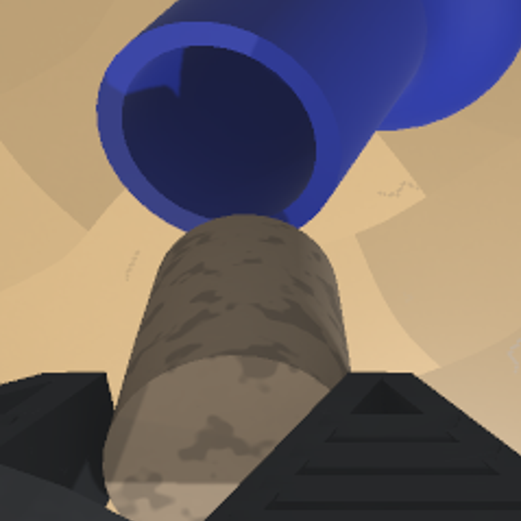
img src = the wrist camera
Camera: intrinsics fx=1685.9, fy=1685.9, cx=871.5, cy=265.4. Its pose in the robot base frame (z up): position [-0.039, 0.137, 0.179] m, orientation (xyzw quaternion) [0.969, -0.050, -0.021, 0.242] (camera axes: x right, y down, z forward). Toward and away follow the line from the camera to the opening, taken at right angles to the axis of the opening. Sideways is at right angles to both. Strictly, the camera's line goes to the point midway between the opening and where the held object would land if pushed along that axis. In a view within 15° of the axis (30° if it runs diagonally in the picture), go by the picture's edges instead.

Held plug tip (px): (247, 294)
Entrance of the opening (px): (219, 136)
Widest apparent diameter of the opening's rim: 204 px
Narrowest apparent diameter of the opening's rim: 165 px
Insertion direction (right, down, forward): [0.02, -0.47, 0.88]
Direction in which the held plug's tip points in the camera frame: [-0.29, -0.41, 0.87]
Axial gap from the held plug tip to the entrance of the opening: 6.3 mm
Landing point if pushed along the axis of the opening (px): (274, 256)
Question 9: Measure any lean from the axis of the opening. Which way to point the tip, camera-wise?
Toward the camera.
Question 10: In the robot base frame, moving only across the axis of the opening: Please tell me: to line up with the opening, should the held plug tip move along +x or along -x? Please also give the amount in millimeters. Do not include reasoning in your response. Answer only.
1.4 mm -x
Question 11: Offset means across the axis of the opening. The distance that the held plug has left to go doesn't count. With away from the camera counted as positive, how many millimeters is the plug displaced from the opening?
6.3 mm
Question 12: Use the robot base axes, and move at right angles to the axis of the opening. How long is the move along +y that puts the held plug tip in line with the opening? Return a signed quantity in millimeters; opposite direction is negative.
+10.9
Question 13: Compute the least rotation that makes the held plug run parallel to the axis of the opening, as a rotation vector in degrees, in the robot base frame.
[1, -18, 0]
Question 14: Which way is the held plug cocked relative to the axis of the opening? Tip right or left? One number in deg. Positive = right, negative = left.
-11.3
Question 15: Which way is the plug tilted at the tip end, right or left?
Left
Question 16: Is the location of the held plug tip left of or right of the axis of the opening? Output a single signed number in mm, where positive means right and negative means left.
+9.0
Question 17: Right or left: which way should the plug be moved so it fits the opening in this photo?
left
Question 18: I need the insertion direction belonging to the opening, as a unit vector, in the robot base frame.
[0.00, 0.00, -1.00]
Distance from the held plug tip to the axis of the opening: 11.0 mm
